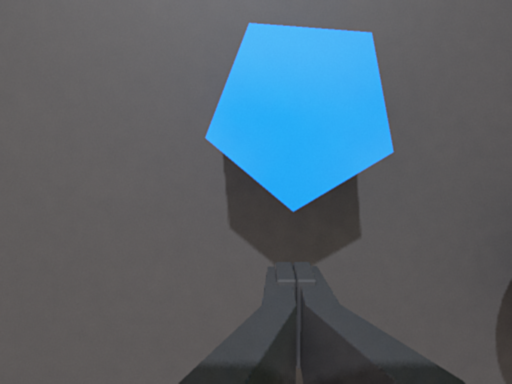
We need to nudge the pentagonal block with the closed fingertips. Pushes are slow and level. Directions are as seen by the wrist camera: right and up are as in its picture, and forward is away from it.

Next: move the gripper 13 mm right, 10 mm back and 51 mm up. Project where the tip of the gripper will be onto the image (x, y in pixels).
(339, 134)

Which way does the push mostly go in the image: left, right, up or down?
up

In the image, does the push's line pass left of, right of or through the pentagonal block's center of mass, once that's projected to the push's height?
Right of it

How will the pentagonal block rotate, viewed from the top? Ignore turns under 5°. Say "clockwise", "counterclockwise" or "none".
counterclockwise

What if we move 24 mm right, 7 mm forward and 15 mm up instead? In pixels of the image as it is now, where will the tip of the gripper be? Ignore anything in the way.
(364, 251)

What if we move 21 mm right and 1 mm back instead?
(360, 303)

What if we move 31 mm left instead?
(192, 302)

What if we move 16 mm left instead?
(241, 303)

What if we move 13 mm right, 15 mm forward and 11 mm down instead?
(324, 321)

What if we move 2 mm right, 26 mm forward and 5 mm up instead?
(290, 269)
